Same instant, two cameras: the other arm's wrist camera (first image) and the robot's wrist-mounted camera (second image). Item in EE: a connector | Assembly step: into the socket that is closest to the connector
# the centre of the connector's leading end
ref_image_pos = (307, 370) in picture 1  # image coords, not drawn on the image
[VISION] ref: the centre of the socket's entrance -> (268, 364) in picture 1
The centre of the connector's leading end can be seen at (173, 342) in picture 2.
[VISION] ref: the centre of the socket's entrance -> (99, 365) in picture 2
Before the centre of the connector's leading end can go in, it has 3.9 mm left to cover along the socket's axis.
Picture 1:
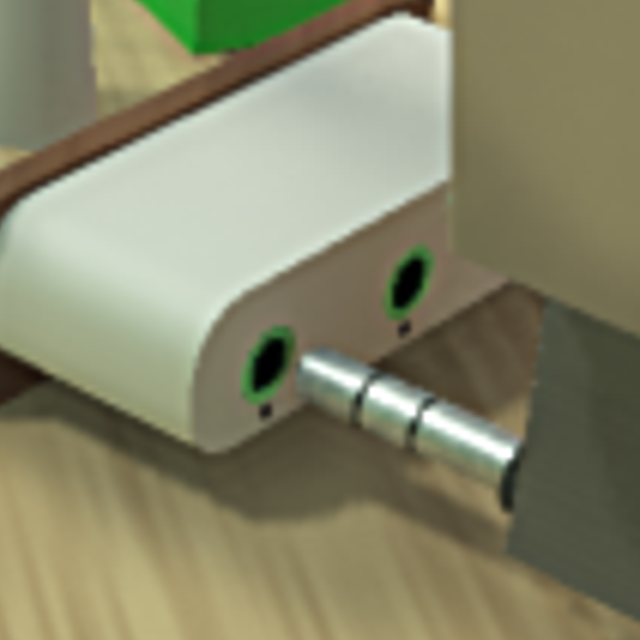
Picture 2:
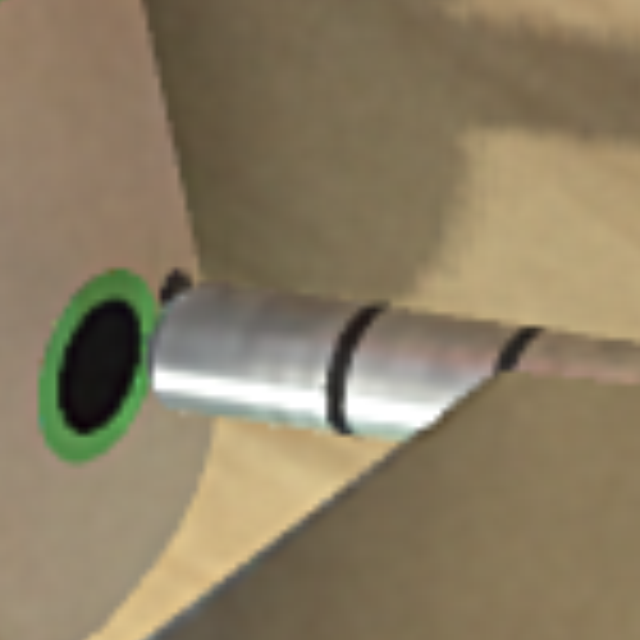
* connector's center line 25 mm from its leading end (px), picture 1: (488, 454)
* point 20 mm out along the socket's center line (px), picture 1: (411, 433)
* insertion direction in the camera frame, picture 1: [-0.72, -0.41, 0.56]
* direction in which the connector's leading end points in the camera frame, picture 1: [-0.71, -0.40, 0.58]
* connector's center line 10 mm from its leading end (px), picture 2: (380, 371)
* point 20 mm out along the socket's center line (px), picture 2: (514, 410)
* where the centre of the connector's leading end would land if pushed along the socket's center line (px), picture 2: (90, 333)
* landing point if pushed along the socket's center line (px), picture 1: (279, 357)

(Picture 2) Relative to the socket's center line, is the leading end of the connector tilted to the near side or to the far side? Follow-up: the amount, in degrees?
far side, 0.2°

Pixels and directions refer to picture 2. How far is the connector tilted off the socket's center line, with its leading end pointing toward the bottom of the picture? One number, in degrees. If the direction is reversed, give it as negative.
-1.9
